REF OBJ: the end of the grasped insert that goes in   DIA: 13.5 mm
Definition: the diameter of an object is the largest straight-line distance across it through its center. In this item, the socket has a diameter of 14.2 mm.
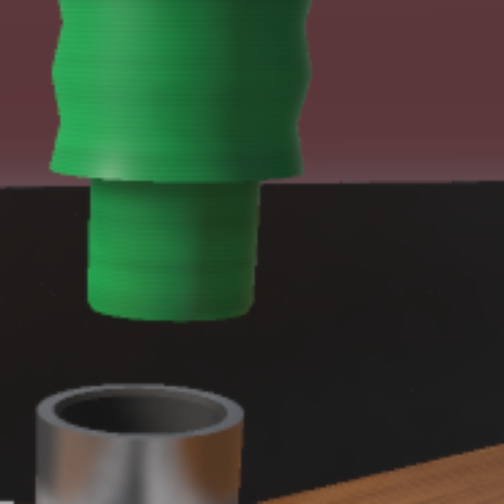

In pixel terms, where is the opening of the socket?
(140, 410)
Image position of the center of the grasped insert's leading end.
(169, 307)
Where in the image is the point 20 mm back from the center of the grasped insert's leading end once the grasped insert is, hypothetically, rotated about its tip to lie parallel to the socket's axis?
(181, 41)
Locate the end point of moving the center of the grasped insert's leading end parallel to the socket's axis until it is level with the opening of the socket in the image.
(163, 425)
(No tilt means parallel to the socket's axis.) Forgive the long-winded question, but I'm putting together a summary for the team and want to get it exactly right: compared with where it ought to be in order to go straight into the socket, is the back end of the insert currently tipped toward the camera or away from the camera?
Away
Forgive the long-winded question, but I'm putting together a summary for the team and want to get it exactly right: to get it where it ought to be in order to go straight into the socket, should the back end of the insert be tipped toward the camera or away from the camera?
Toward
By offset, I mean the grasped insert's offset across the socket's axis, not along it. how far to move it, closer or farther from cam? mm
farther, 4.5 mm
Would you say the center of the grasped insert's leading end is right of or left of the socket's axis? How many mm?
Right, 2.1 mm
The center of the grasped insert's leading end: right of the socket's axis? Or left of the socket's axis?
Right
